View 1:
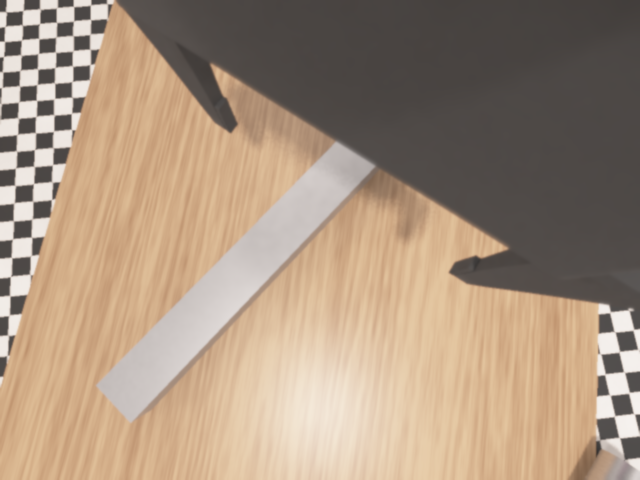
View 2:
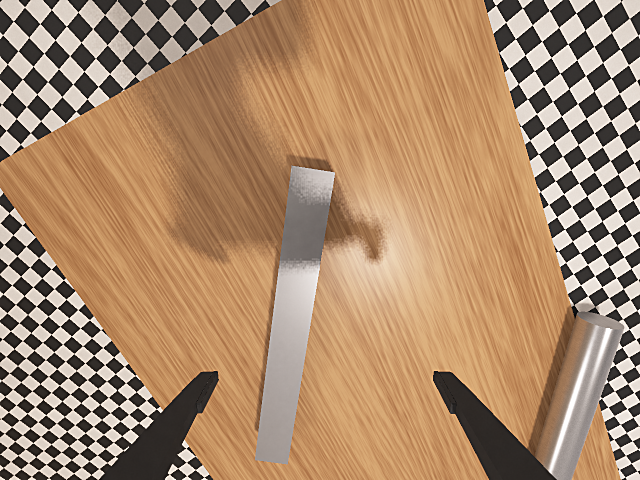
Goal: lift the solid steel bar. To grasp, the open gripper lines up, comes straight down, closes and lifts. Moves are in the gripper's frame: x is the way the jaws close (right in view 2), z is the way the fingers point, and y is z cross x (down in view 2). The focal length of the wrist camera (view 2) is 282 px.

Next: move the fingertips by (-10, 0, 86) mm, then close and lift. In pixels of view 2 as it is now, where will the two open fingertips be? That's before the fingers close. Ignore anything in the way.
(245, 297) and (378, 297)

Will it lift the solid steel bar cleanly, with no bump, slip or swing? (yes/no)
no

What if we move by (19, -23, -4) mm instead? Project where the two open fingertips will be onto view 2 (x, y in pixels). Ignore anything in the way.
(251, 338) and (482, 338)

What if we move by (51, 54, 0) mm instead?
(323, 461) and (520, 461)

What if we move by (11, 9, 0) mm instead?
(241, 389) and (452, 390)

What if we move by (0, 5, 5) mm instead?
(222, 376) and (428, 376)

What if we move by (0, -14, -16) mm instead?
(202, 373) and (449, 373)

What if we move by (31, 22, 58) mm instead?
(294, 343) and (443, 343)

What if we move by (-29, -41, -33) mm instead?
(88, 341) and (393, 340)

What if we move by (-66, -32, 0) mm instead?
(71, 316) and (295, 315)
